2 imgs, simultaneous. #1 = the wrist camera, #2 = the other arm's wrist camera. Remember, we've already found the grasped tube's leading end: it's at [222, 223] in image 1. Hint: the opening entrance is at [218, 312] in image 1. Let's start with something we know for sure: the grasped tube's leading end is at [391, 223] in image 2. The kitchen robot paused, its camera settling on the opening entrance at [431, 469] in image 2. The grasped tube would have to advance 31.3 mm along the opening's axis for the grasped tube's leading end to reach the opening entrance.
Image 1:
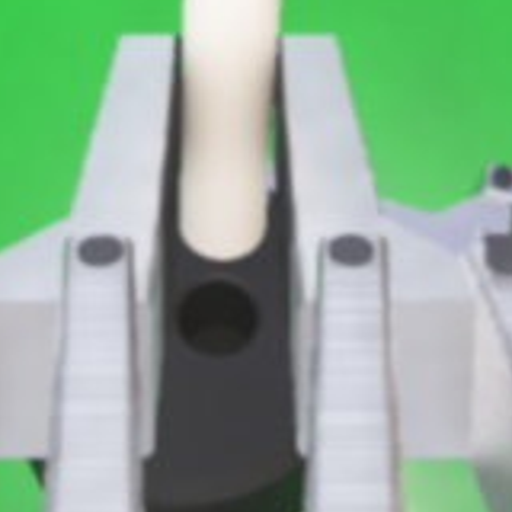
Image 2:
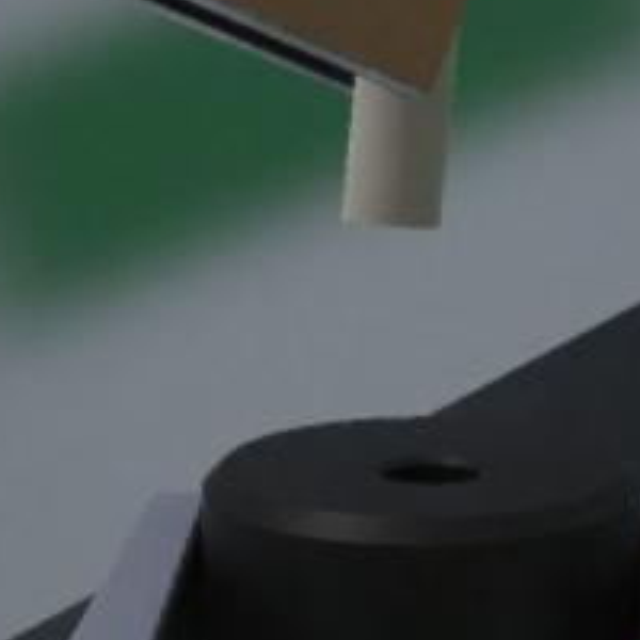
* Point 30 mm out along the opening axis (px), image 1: [220, 196]
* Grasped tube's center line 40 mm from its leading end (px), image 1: [231, 10]
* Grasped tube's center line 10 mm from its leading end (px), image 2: [398, 142]
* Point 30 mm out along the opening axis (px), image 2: [431, 232]
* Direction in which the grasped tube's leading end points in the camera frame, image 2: [-0.09, 0.99, 0.05]
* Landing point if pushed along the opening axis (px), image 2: [391, 472]
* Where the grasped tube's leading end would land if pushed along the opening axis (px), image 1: [220, 344]

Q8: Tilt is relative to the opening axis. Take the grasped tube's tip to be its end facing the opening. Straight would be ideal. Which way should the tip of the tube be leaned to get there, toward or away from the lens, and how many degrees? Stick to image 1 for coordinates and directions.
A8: Away from the lens, 5°

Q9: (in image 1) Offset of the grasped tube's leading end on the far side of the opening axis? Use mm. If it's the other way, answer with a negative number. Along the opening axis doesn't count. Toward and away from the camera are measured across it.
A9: -5.2

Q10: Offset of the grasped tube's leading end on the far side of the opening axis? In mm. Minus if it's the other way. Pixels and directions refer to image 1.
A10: -5.2
